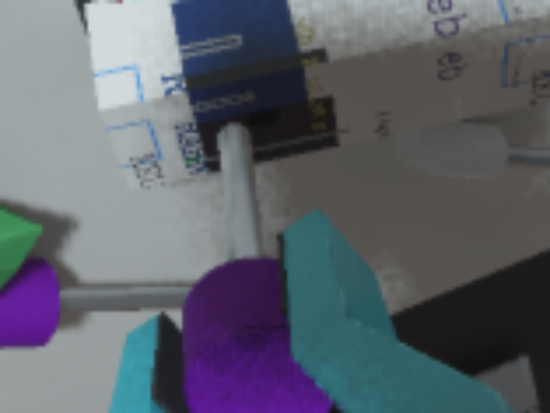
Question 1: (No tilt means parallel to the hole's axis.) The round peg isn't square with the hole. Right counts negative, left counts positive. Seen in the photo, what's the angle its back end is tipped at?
2°
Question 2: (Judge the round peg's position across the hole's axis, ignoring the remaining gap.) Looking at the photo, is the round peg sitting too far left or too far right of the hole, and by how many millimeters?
Too far left, 4.3 mm
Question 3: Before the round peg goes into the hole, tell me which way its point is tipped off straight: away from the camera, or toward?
Away
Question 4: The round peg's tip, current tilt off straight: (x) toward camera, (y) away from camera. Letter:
y
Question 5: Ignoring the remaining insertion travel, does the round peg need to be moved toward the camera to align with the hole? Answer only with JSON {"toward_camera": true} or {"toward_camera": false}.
{"toward_camera": false}
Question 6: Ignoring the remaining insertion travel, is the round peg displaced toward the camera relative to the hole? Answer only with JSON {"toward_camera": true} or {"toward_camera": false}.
{"toward_camera": true}
